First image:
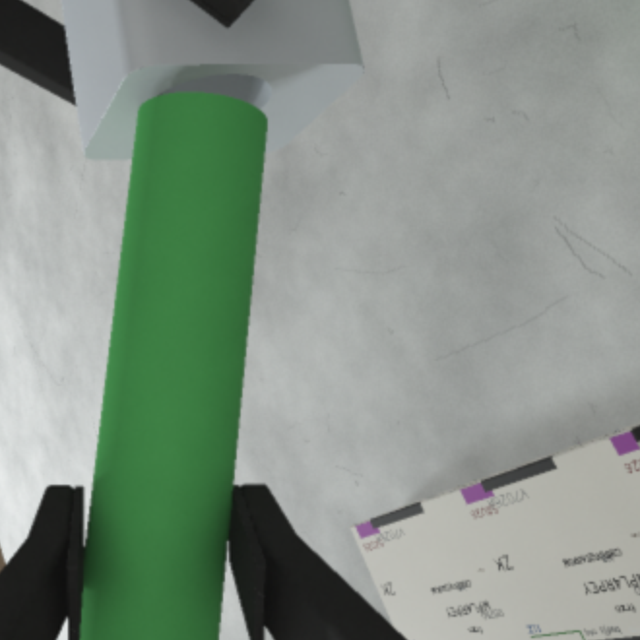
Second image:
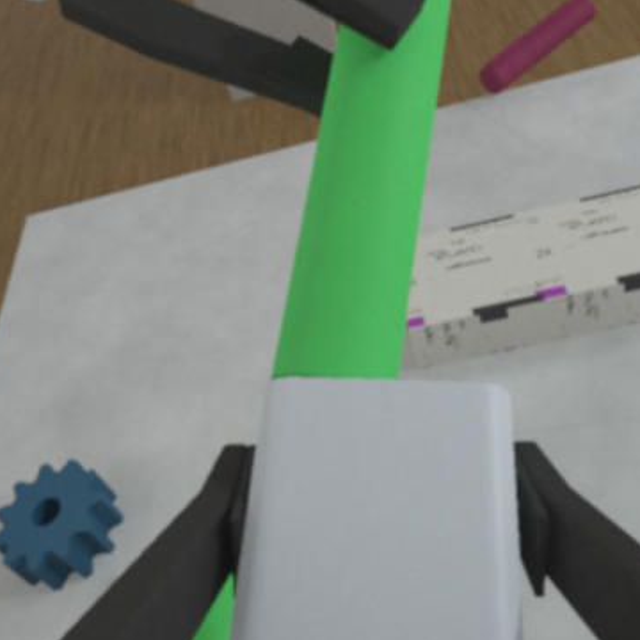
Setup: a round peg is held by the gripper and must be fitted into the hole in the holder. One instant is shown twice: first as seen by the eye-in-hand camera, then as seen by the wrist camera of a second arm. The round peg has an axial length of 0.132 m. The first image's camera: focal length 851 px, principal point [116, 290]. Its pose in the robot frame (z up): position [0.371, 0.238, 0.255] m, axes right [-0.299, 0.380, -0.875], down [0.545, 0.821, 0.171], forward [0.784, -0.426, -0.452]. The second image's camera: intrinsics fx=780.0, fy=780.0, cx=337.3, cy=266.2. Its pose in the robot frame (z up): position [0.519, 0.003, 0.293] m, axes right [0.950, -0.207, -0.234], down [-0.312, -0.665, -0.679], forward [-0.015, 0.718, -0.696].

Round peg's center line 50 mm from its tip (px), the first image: [180, 320]
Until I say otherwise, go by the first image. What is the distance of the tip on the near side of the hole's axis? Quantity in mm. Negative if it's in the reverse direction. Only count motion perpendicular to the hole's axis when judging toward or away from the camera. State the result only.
+8.8
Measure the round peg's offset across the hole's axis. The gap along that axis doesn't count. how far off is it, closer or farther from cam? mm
closer, 8.8 mm
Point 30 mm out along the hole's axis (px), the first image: [227, 216]
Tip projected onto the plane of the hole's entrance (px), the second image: [330, 417]
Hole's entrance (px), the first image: [207, 104]
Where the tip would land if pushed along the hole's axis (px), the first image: [197, 92]
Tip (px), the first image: [202, 118]
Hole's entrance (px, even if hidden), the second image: [360, 427]
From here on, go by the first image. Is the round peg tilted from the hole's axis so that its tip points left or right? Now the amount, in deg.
Right, 15°
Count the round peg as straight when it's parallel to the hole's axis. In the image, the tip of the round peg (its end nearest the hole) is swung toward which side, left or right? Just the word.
right
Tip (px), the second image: [332, 391]
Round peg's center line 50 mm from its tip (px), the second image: [362, 212]
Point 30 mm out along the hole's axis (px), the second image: [367, 324]
